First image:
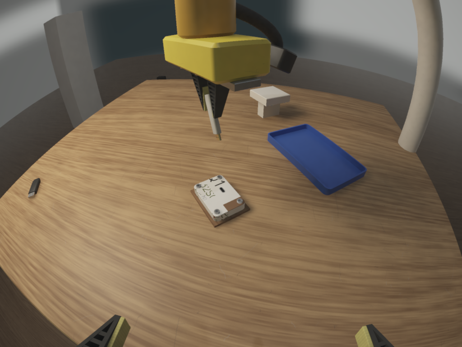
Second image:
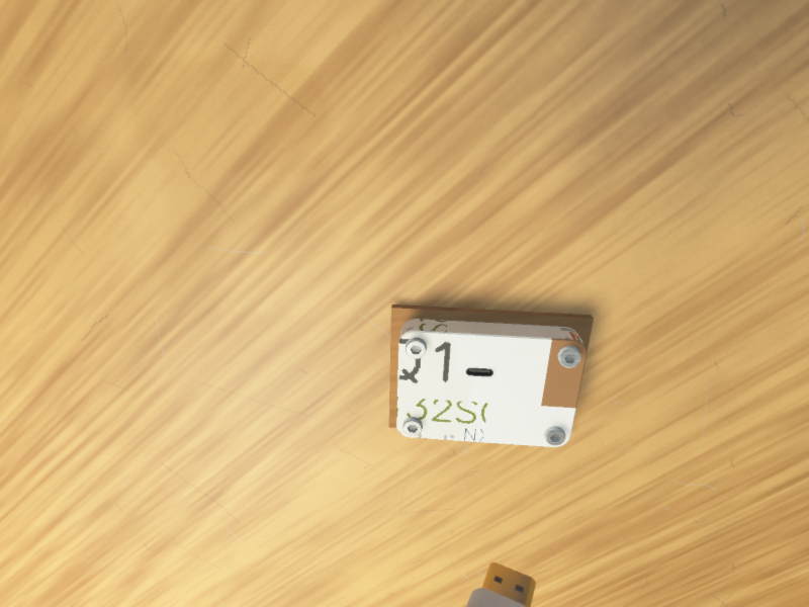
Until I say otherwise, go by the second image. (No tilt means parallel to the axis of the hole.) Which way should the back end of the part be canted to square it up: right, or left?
It should be canted right.
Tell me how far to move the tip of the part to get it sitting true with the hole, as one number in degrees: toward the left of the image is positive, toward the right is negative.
21°
